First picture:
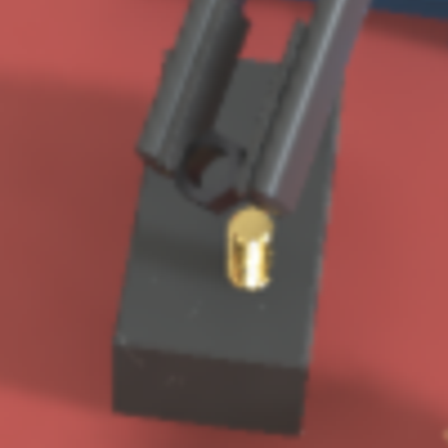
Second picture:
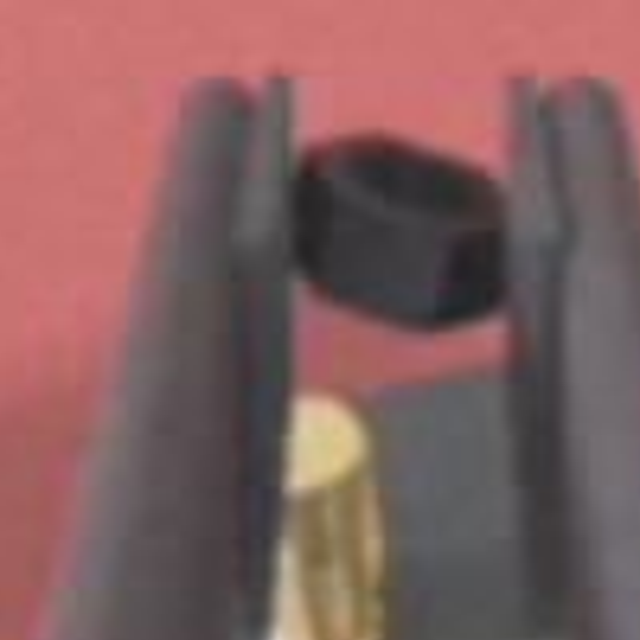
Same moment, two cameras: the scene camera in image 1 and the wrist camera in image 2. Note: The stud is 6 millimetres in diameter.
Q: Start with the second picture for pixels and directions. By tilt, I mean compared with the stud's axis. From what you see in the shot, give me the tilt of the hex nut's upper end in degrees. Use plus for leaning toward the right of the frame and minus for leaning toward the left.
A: 20°

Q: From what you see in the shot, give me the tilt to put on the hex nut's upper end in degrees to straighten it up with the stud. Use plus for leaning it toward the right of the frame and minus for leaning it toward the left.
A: -20°

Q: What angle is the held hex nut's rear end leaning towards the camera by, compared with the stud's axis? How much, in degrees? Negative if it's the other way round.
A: -20

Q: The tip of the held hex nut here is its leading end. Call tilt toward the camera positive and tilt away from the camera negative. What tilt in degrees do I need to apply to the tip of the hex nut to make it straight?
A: -20°

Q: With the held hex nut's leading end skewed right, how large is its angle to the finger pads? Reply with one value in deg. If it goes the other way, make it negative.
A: -15

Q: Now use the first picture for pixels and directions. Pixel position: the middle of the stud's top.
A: (251, 225)

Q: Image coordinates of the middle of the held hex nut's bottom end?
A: (222, 179)

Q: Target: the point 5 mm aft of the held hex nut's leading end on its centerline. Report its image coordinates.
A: (208, 166)

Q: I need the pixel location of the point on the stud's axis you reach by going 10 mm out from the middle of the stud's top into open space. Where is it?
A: (254, 185)

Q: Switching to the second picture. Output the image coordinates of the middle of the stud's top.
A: (305, 442)

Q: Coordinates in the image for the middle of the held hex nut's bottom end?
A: (385, 282)

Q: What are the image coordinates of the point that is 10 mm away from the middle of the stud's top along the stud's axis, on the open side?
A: (289, 289)

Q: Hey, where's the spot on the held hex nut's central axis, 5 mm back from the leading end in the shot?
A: (413, 183)

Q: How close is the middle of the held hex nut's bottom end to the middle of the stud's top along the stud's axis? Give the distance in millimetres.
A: 9.6 mm

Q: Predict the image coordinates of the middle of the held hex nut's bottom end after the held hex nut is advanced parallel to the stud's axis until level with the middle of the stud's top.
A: (398, 429)

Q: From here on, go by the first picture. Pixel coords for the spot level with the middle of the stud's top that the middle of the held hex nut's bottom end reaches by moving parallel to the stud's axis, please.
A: (221, 217)

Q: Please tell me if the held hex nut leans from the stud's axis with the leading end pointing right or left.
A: Right
